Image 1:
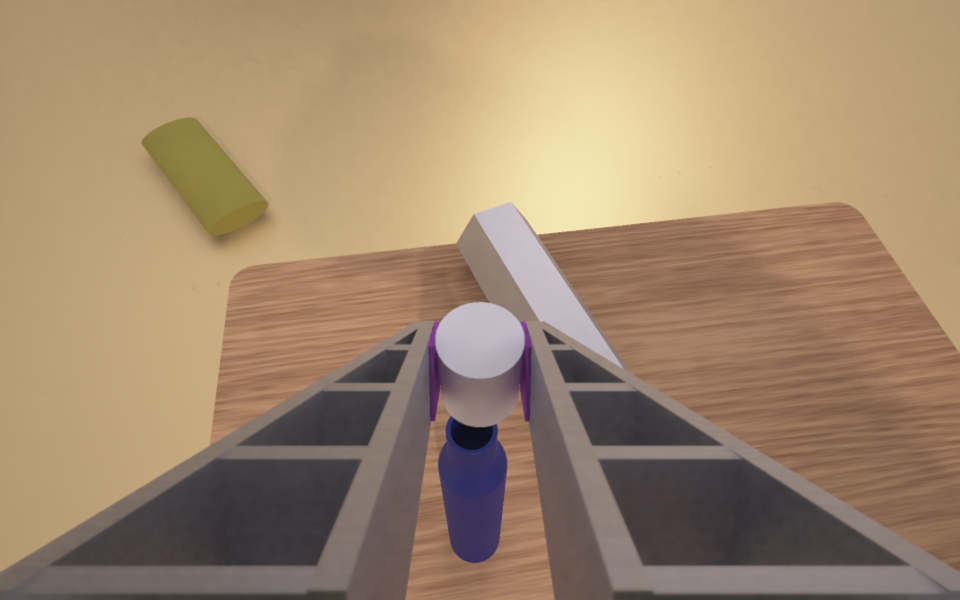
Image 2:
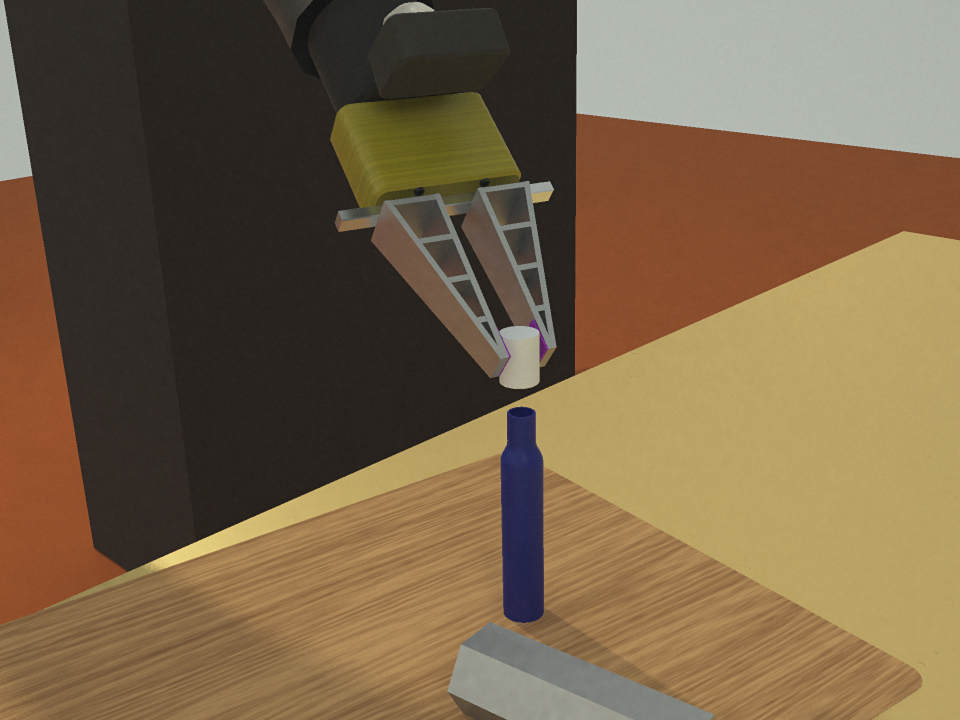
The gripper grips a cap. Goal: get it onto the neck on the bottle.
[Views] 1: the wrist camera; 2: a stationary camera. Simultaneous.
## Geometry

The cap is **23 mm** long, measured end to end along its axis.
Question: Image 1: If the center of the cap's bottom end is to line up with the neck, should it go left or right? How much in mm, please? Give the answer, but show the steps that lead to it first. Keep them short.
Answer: Lower end at (480, 391), neck at (471, 429)
Gap along the axis ≈ 16.1 mm
Pushed straight on, it lands at (480, 420)
Its miss has a component of 8.4 px right
Scale that way ≈ 3.98 px/mm
Offset = 8.4 / 3.98 = 2.1 mm
Final answer: left, 2.1 mm
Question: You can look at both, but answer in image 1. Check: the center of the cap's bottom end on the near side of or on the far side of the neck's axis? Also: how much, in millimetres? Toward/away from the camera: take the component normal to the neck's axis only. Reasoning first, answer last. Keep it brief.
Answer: Image 1: lower end at (480, 391), neck at (471, 429)
Image 2: lower end at (519, 381), neck at (521, 412)
Let g be the gap along the axis, d the offset away from image 1's camera, and s the offset to the right in image 1
s ≈ 2.1 mm
In image 1 it looks 8.5 mm out along the axis: 0.39 g + 0.92 d - 0.02 s = 8.5
In image 2 it looks 13.5 mm out along the axis: 0.92 g - 0.34 d - 0.2 s = 13.5
Solving: g = 16.0 mm, d = 2.5 mm
Final answer: far side, 2.5 mm
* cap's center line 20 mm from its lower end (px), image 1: (480, 346)
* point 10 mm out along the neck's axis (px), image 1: (471, 412)
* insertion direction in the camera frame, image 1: [0.00, 0.58, 0.82]
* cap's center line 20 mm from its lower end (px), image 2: (519, 339)
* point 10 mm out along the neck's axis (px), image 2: (521, 391)
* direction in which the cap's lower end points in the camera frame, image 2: [0.02, 0.93, 0.36]
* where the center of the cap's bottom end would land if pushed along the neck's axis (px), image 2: (519, 415)
